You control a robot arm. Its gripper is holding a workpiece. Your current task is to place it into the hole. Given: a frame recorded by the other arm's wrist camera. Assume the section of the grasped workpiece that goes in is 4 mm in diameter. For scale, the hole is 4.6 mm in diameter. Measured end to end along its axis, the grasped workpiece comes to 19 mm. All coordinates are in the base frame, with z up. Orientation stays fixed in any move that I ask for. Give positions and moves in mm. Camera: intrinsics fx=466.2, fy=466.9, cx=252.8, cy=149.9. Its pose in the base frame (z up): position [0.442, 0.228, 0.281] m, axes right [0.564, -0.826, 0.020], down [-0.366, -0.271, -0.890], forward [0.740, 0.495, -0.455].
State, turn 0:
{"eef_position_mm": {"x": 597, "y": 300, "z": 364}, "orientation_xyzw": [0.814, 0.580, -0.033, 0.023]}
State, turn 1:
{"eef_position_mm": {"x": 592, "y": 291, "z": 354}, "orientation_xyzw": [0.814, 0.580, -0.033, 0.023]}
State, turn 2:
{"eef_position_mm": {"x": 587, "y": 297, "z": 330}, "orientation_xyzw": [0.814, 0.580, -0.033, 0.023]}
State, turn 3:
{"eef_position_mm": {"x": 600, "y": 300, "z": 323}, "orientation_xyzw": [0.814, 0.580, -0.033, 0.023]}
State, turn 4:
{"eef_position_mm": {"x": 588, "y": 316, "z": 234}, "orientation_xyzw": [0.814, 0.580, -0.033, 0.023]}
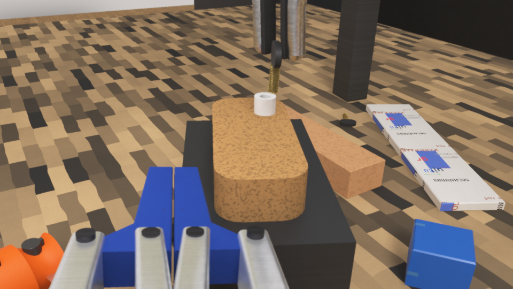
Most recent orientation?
[0.814, 0.580, -0.033, 0.023]

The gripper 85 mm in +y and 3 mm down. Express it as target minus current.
{"x": 0, "y": 85, "z": -3}
